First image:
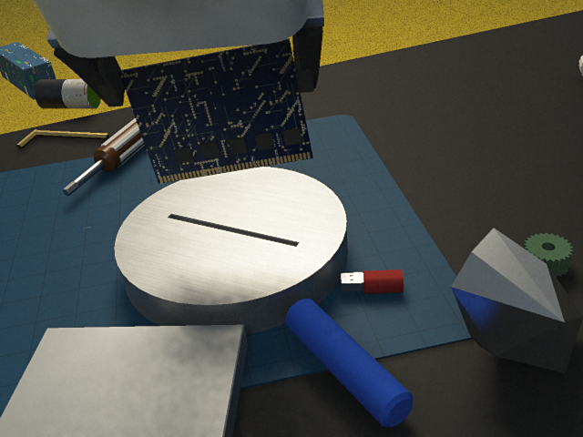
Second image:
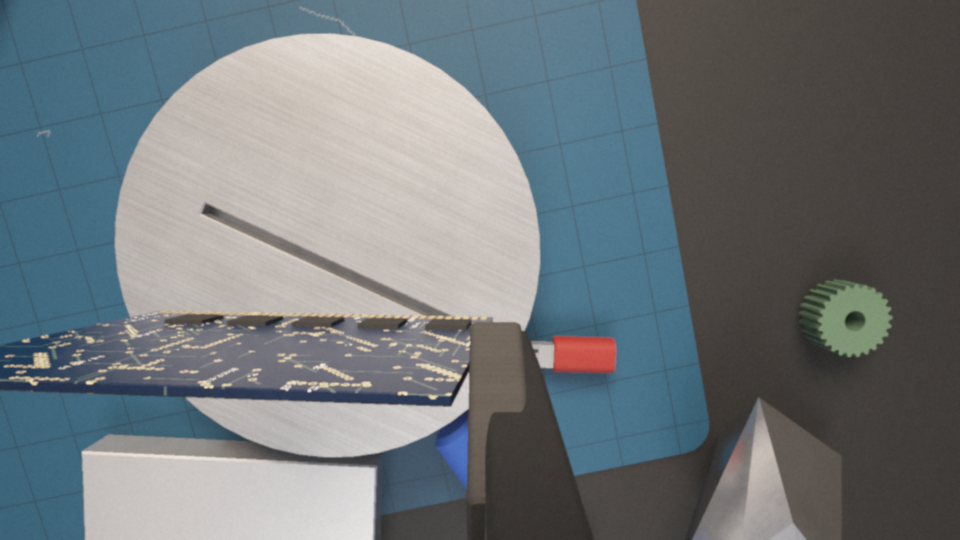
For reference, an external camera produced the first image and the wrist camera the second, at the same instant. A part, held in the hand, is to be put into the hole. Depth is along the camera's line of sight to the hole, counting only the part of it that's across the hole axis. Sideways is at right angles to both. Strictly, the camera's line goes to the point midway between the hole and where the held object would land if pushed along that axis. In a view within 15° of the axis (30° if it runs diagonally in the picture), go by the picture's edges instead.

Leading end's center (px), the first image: (234, 170)
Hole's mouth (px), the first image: (230, 229)
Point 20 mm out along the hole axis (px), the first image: (225, 199)
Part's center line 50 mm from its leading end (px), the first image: (209, 79)
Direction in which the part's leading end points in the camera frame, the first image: [0.19, 0.83, 0.53]
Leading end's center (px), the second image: (321, 317)
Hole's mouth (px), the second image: (328, 266)
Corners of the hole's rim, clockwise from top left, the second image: (205, 203), (454, 317), (449, 327), (200, 214)
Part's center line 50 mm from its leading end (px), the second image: (194, 367)
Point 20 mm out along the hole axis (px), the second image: (309, 274)
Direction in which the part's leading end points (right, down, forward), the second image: [0.11, -0.07, 0.99]
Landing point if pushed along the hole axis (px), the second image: (358, 289)
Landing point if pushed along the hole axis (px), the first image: (245, 235)

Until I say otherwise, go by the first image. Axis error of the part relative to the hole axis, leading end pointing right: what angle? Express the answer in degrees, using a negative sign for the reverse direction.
5

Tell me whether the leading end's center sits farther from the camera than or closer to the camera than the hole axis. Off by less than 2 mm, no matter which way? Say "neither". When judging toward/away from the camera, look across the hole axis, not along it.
Closer

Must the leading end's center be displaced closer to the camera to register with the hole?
No

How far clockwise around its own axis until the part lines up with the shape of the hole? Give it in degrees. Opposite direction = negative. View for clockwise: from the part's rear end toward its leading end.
25

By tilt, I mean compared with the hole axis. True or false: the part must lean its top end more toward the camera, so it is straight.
True

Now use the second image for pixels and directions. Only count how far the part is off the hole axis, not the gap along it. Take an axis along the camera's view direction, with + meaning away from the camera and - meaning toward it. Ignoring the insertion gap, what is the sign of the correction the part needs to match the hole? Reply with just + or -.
+

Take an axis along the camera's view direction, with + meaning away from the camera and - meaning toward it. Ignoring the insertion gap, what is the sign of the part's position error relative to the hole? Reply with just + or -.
-

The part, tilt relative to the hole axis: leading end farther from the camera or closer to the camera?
Closer
